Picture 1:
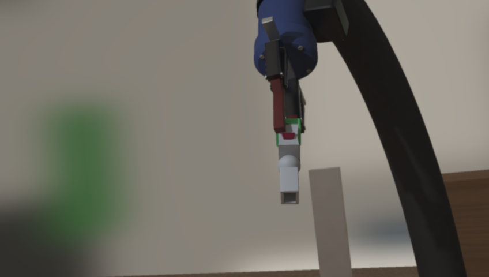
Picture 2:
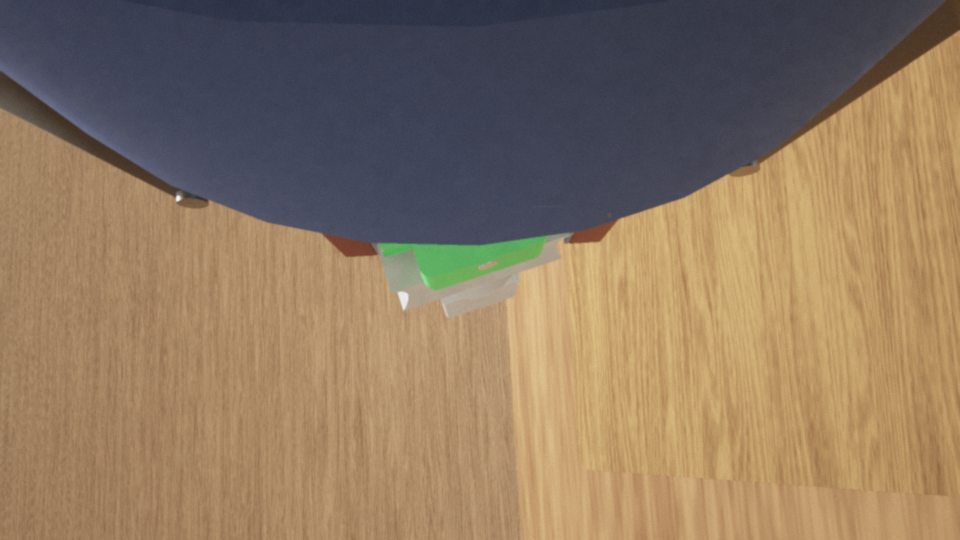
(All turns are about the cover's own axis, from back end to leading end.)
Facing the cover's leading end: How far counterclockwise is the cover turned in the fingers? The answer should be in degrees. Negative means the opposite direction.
-15
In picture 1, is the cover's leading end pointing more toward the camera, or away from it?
Toward
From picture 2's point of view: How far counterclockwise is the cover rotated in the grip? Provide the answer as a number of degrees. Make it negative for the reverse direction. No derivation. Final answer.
15
